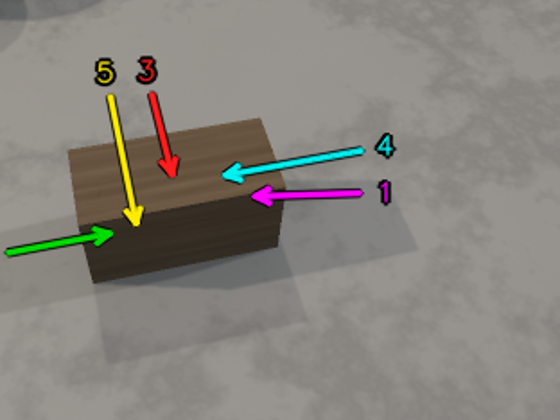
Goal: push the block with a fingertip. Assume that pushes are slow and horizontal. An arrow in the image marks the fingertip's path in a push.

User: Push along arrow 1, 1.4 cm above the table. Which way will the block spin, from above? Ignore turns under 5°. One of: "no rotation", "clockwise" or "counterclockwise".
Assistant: no rotation
